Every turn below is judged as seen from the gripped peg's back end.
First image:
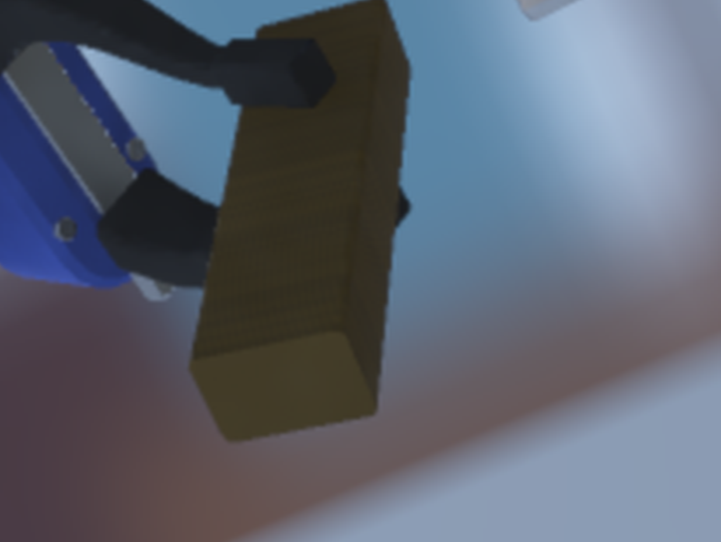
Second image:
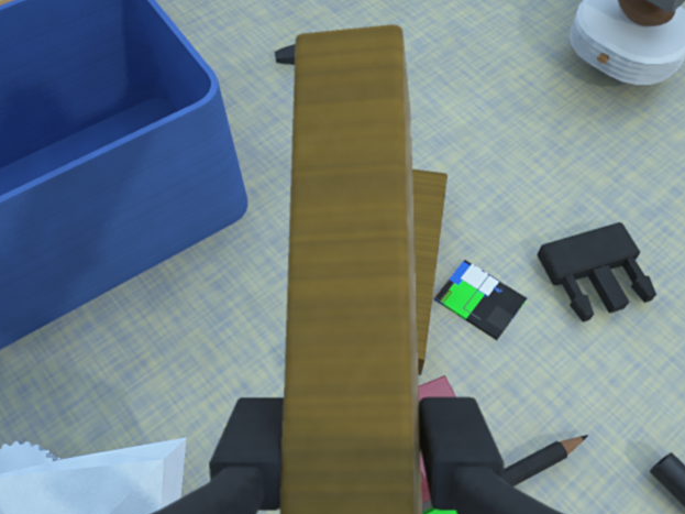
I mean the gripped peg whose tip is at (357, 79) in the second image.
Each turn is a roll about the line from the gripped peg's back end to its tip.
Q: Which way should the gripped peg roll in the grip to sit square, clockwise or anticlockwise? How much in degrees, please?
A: Clockwise, 8 degrees
